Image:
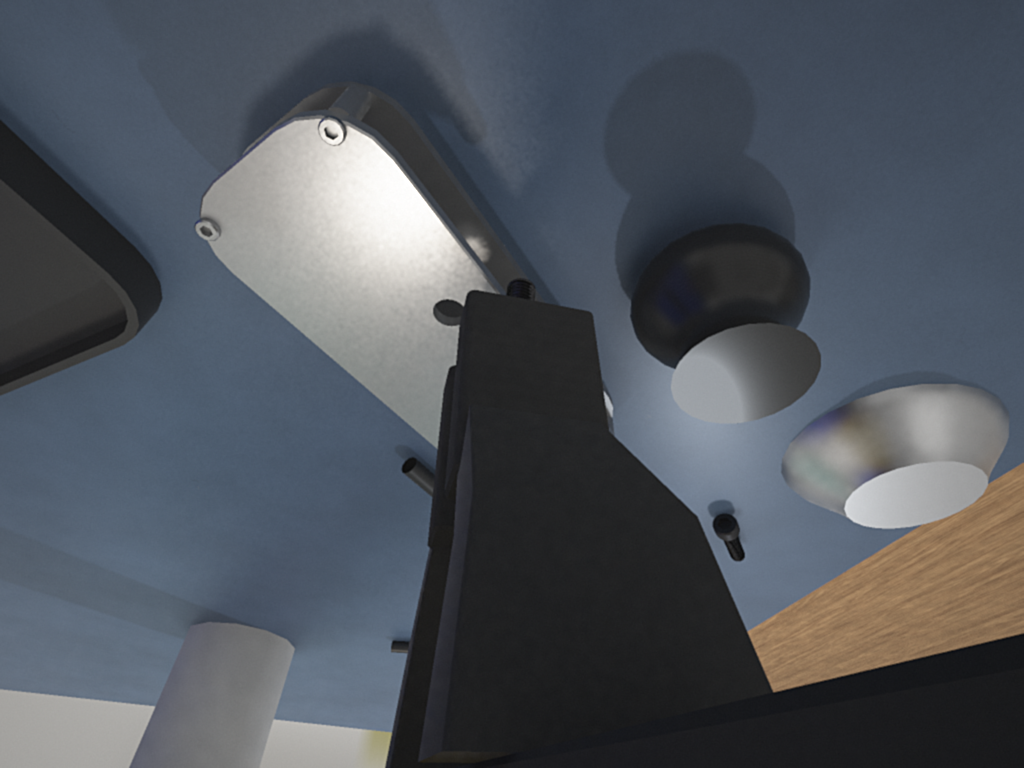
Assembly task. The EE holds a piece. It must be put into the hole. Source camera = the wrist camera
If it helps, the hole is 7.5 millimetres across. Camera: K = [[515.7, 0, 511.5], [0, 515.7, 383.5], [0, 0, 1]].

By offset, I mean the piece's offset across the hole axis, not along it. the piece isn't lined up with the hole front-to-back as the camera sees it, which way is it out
forward, toward the camera

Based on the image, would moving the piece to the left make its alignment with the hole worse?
No

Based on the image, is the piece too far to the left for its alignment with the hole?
No

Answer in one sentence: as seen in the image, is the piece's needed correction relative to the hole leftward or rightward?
Its needed correction is leftward.
